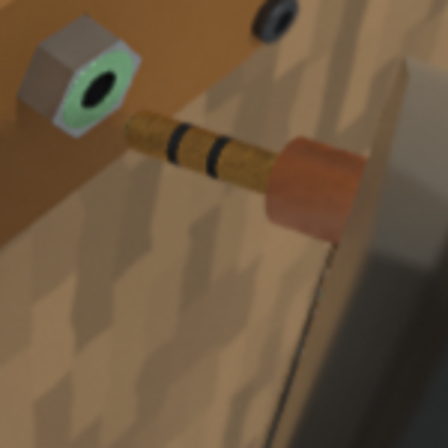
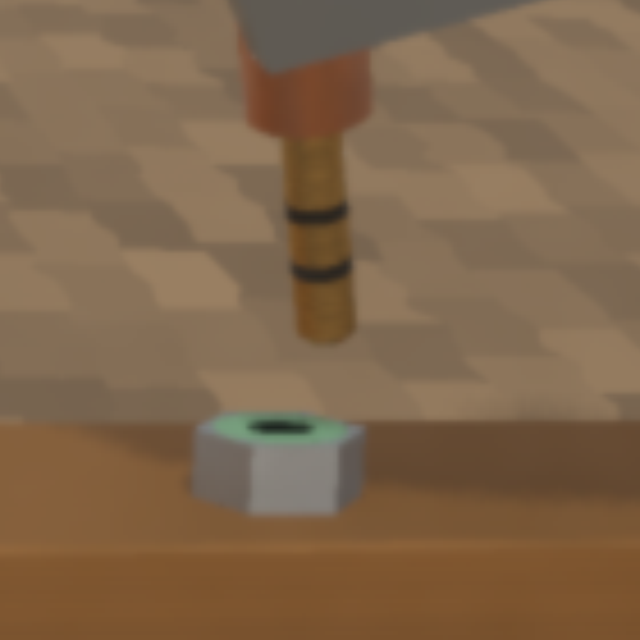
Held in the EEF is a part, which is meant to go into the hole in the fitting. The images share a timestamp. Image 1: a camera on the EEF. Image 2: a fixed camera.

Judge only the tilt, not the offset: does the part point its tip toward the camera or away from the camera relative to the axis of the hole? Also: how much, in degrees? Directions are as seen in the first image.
Away, 7 degrees
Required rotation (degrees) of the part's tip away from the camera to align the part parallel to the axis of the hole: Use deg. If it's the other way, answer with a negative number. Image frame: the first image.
-7
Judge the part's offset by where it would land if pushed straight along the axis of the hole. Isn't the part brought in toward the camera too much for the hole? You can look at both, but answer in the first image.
Yes
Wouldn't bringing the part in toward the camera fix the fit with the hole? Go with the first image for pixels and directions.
No
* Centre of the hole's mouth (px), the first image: (98, 89)
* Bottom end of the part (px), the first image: (133, 128)
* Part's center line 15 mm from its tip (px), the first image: (300, 184)
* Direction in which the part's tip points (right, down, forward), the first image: [-0.93, -0.30, 0.22]
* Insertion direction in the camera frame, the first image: [-0.81, -0.57, 0.15]
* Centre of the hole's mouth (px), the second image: (280, 428)
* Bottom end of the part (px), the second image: (327, 335)
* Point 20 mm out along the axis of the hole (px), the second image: (299, 80)
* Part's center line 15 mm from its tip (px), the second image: (307, 94)
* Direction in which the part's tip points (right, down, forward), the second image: [0.04, 0.93, 0.36]
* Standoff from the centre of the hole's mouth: 0.57 cm
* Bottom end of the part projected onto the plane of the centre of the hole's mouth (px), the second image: (322, 435)
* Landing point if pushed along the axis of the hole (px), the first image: (79, 88)
